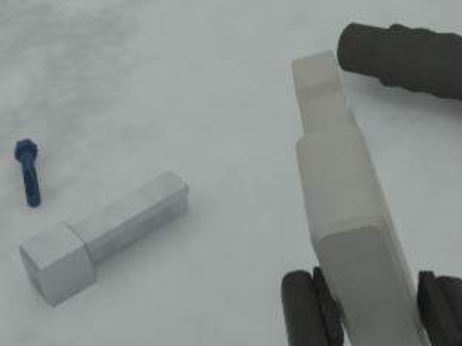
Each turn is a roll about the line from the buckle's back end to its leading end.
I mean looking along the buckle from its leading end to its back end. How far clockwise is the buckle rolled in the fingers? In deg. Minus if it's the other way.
20
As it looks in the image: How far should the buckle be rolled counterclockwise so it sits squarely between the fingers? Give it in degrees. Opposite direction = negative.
-20
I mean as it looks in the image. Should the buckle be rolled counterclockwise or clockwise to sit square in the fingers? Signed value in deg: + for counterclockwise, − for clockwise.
-20
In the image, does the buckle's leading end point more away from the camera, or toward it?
away
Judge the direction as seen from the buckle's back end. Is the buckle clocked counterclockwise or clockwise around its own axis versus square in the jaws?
counterclockwise
